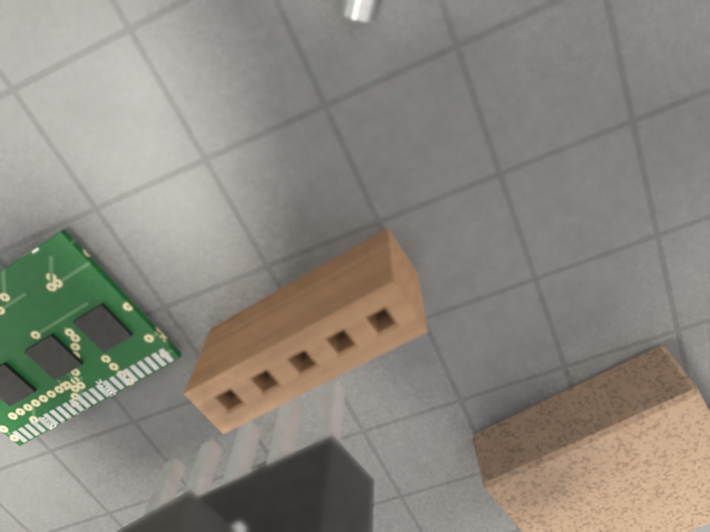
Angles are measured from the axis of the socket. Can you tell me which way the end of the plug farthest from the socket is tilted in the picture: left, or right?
Left

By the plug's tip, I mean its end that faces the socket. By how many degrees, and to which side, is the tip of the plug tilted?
2° to the right

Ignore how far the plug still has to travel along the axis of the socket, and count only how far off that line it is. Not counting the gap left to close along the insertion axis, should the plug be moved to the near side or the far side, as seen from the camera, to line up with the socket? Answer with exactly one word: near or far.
near

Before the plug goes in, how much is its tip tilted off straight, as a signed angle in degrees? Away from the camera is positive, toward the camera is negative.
-2°

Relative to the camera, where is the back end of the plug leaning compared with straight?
Away from the camera

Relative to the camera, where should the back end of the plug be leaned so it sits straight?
Toward the camera

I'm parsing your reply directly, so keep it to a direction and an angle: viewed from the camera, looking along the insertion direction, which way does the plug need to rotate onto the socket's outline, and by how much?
clockwise 2°

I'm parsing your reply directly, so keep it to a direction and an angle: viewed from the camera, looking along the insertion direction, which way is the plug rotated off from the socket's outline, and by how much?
counterclockwise 2°

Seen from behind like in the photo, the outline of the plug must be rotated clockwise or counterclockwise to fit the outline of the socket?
clockwise

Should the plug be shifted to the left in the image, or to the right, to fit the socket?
It should be shifted to the right.
